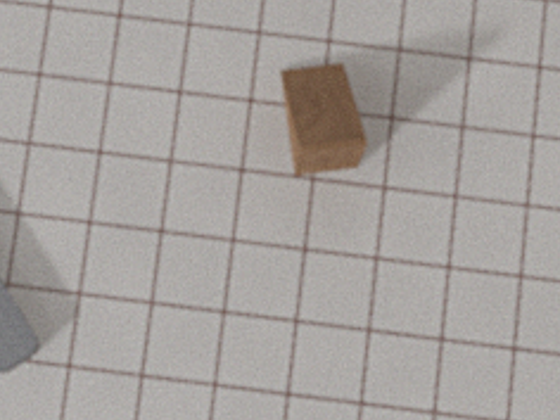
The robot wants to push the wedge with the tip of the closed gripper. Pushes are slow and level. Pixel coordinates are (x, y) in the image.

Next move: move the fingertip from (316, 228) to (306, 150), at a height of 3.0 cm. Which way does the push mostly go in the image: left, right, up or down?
up

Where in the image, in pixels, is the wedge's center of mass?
(323, 126)

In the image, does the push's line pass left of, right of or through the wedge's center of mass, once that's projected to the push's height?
Left of it

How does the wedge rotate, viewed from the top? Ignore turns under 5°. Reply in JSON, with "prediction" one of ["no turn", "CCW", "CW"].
{"prediction": "CW"}
